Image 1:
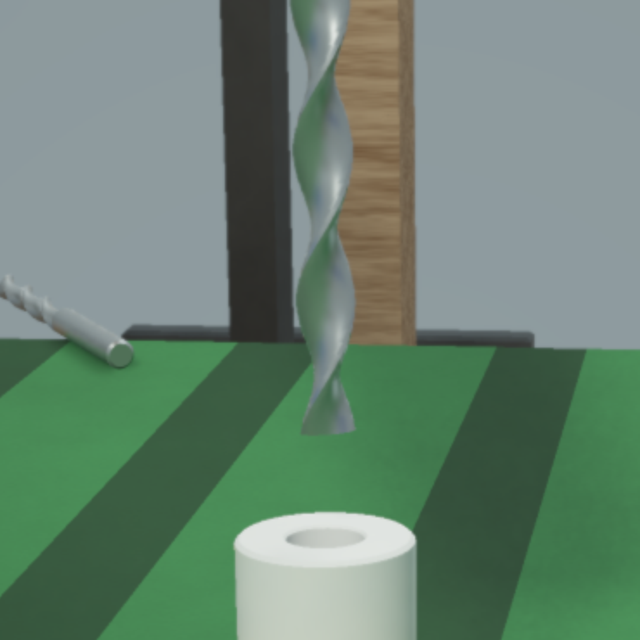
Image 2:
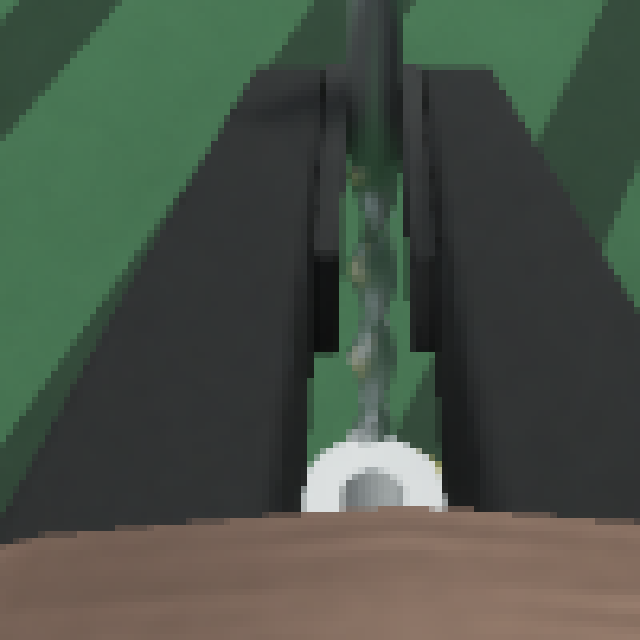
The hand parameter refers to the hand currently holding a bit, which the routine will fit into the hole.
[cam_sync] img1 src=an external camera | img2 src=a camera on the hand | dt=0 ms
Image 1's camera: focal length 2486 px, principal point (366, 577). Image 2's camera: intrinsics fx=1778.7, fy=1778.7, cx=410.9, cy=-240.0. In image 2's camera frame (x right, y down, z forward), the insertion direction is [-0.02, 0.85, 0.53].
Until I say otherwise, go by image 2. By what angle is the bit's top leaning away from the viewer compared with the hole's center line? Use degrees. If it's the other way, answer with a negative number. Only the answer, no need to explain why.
0
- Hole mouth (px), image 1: (325, 536)
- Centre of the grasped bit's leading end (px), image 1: (327, 431)
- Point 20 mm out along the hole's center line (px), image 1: (320, 311)
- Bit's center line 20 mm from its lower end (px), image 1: (323, 199)
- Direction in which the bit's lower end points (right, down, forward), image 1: [0.01, 0.95, 0.30]
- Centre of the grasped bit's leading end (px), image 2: (370, 434)
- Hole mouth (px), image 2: (372, 497)
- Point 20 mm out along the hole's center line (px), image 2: (373, 373)
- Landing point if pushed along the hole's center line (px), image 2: (369, 492)
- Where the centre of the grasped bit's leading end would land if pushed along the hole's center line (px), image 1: (329, 538)

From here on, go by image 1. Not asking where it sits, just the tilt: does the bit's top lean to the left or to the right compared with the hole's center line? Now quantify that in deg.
0°
